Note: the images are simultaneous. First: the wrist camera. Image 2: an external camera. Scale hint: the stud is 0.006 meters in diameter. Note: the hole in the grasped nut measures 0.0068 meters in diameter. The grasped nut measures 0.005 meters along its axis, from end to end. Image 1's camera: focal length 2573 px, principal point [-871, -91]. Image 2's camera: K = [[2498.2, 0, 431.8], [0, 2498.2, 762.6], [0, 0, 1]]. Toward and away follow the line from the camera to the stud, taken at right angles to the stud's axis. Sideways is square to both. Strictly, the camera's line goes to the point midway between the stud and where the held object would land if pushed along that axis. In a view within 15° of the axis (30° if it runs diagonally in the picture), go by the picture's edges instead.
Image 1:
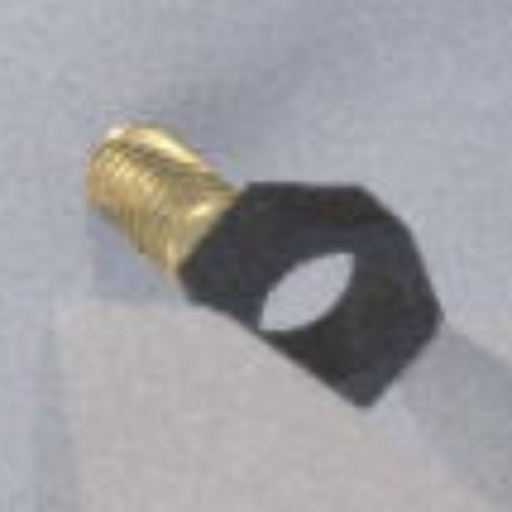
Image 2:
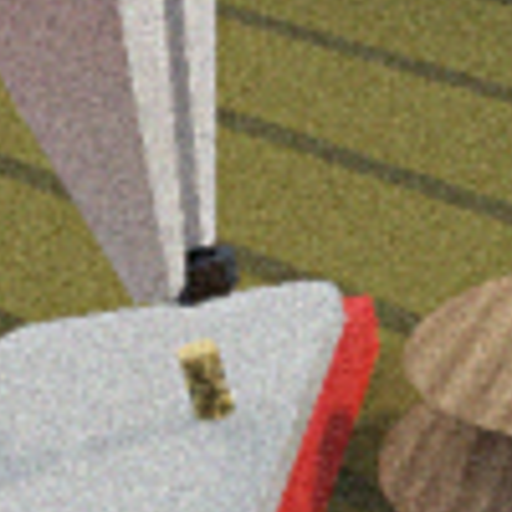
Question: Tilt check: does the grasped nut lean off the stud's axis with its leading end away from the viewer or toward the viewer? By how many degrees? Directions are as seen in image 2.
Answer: 5 degrees toward
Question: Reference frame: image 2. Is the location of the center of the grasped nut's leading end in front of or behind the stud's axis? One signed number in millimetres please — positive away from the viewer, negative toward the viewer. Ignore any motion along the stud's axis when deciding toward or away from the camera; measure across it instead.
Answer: 0.2
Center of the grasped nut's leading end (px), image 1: [283, 269]
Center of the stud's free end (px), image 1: [220, 251]
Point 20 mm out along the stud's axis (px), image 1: [445, 455]
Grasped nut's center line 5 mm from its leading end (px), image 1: [330, 317]
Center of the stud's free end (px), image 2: [196, 347]
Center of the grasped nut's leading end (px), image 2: [202, 294]
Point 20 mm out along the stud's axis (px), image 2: [156, 208]
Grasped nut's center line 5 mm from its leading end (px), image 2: [193, 258]
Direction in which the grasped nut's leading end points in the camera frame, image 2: [0.19, 0.87, 0.46]
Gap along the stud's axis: 7.0 mm
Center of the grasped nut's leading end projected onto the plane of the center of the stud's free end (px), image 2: [215, 341]
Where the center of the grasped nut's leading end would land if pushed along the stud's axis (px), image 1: [212, 206]
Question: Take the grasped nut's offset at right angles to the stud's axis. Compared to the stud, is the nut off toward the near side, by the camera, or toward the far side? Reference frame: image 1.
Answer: Toward the near side, 2.4 mm.
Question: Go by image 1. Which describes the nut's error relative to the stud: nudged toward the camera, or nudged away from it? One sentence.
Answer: It's nudged toward the camera.
